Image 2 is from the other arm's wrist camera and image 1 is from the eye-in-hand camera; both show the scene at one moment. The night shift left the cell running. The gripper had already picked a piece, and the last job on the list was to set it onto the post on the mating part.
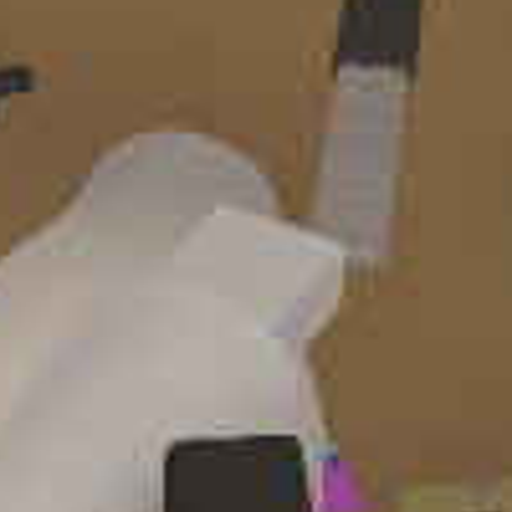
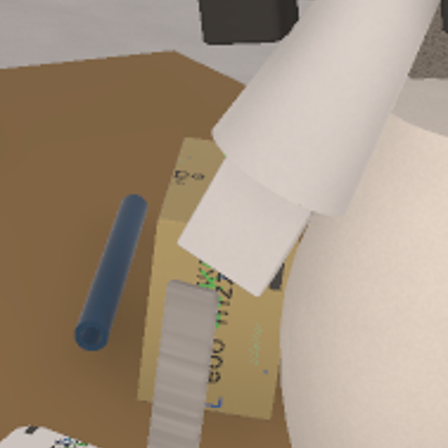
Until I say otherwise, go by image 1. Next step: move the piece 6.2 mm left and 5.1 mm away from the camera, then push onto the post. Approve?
Not yet. That move goes the wrong way. Tilt the piece's tail end 20.7 degrees right and 2.8 degrees towards the camera, pivoting on its leading end. Shift the piece 6.2 mm right and 5.1 mm away from the camera. Then slide it straight on.
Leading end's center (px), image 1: [280, 253]
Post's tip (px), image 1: [344, 259]
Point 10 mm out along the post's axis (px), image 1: [333, 320]
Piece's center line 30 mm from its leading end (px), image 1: [107, 437]
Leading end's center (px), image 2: [224, 261]
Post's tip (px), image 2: [193, 286]
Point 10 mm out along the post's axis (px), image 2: [201, 223]
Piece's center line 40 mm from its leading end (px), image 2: [370, 20]
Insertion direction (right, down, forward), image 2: [-0.12, 0.93, 0.35]
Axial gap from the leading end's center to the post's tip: 7.8 mm
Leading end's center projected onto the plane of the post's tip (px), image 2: [217, 311]
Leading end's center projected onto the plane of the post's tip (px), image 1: [290, 207]
